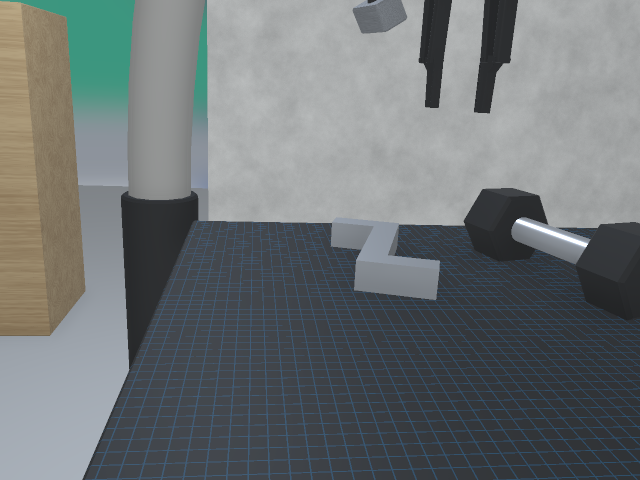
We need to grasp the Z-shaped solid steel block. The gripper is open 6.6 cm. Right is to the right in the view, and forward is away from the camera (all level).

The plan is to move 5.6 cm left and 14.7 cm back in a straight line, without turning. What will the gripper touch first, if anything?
Nothing
